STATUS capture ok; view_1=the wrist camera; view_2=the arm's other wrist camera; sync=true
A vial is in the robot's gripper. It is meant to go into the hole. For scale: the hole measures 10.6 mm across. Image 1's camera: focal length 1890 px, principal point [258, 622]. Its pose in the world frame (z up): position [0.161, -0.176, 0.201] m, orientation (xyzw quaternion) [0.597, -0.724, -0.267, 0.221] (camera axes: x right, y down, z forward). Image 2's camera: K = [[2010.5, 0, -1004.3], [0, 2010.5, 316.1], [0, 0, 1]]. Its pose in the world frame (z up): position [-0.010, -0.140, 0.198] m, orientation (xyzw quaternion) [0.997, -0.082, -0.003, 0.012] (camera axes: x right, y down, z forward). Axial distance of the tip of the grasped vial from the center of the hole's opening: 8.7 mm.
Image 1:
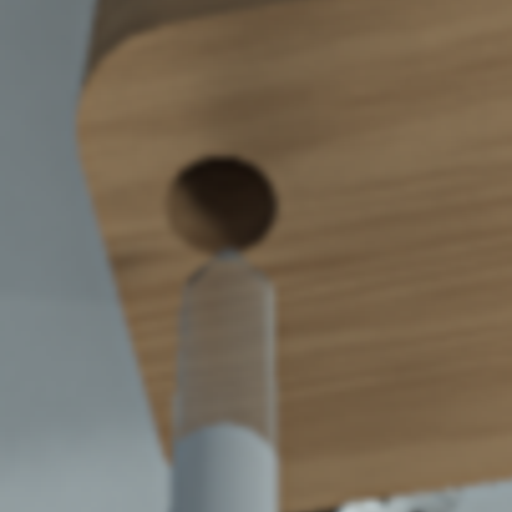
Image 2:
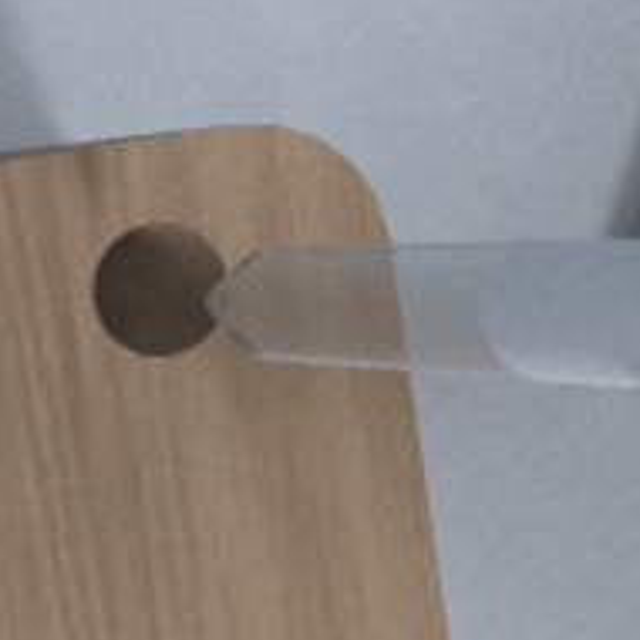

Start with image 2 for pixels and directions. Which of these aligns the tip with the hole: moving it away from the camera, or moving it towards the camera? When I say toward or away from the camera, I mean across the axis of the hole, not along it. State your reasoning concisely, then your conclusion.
Image 2: tip at [218, 301], hole at [160, 289]
Image 1: tip at [228, 259], hole at [221, 206]
Let g be the gap along the axis, d the offset away from image 2's camera, and s the offset downward in image 2
s ≈ 0.8 mm
In image 2 it looks 3.7 mm out along the axis: 0.5 g + 0.87 d = 3.7
In image 1 it looks 4.7 mm out along the axis: 0.47 g - 0.88 d - 0.04 s = 4.7
Solving: g = 8.7 mm, d = -0.7 mm
Answer: Away
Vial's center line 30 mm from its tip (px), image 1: [224, 451]
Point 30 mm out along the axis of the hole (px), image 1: [216, 381]
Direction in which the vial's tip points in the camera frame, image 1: [0.00, -0.65, 0.76]
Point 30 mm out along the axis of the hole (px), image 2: [432, 295]
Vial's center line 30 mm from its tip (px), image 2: [523, 309]
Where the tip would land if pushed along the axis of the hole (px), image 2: [150, 299]
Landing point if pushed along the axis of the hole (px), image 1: [229, 212]
